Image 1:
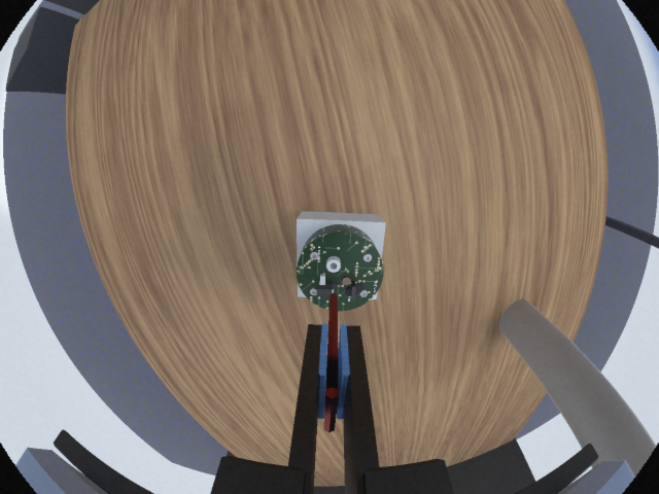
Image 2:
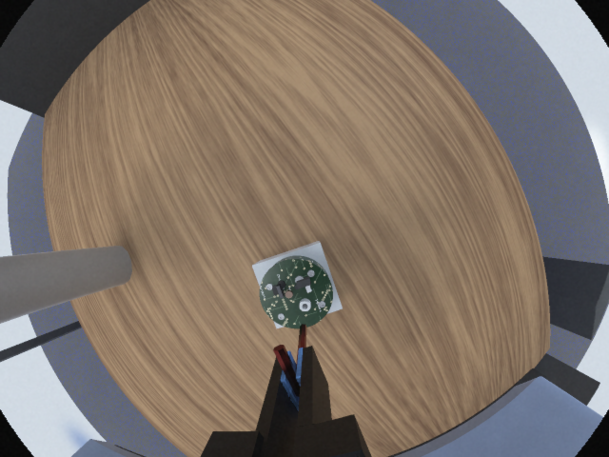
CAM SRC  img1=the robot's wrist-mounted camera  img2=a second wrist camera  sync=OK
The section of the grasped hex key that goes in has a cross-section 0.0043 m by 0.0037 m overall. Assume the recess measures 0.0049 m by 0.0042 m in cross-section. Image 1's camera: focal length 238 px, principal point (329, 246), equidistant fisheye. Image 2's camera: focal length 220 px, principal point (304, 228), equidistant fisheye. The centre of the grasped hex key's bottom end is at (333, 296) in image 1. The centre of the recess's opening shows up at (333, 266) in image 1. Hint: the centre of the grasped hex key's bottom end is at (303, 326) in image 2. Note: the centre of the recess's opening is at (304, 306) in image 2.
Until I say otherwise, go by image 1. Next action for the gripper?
It's lined up and straight, so push it straight in.
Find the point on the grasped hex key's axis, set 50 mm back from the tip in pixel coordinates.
(332, 374)
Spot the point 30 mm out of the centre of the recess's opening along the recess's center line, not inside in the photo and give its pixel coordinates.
(333, 289)
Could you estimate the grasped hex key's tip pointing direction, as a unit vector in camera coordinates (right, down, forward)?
[0.02, -0.32, 0.95]
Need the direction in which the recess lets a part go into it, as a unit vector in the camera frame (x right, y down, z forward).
[0.02, -0.33, 0.95]
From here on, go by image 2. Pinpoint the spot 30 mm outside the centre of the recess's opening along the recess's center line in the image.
(303, 322)
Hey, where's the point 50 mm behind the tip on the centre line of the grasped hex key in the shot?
(300, 376)
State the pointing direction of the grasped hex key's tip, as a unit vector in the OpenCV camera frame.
[0.02, 0.00, 1.00]
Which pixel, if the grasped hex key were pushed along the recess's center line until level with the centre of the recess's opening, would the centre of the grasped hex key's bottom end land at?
(304, 306)
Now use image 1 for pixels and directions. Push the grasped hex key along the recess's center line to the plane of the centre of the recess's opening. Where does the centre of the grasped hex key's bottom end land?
(333, 266)
